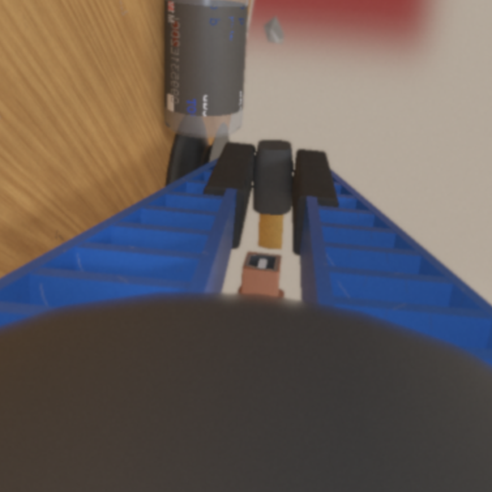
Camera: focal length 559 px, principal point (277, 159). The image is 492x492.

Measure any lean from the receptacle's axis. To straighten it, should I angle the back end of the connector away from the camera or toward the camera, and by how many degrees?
Away from the camera, 3 degrees
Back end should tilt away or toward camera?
away
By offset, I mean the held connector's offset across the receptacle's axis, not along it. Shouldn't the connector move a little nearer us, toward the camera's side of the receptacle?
Yes
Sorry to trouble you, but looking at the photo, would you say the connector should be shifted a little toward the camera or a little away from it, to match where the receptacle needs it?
toward
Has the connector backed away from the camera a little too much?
Yes
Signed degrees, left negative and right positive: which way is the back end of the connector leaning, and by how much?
-2°
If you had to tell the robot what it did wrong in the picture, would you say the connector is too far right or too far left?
I'd say it's too far right.
